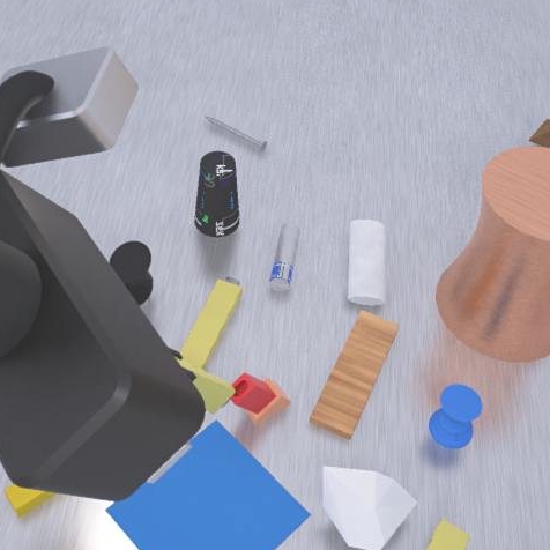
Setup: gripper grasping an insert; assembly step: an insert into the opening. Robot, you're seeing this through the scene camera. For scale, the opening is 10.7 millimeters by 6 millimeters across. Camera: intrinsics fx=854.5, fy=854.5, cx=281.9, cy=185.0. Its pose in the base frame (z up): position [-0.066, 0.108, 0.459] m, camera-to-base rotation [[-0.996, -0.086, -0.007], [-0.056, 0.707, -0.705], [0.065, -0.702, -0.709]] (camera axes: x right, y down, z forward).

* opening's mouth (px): (240,388)
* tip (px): (224,399)
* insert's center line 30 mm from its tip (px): (199,388)
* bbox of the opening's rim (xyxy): [232, 380, 248, 396]
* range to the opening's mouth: 49.0 cm
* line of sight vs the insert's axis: 28°
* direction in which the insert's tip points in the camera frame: [0.38, 0.39, 0.84]
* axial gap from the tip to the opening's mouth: 3 mm
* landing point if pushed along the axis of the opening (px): (226,400)
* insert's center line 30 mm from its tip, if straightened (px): (199,388)
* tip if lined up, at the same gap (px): (238,387)

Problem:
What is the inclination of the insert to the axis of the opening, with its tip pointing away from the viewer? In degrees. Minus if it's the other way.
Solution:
0

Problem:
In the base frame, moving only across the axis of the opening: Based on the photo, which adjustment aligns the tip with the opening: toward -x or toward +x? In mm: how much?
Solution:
-x, 7 mm

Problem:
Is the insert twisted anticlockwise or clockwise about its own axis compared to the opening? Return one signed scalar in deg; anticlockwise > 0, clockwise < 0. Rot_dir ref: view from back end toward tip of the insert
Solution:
3

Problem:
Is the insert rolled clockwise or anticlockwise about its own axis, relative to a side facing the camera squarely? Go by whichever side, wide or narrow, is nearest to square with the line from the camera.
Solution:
clockwise

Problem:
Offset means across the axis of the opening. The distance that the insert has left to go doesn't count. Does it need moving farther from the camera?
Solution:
No.

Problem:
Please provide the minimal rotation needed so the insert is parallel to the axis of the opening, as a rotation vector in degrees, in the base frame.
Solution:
[0, 0, 0]

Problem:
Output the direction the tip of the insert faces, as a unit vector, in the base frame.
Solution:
[-0.42, -0.33, -0.84]
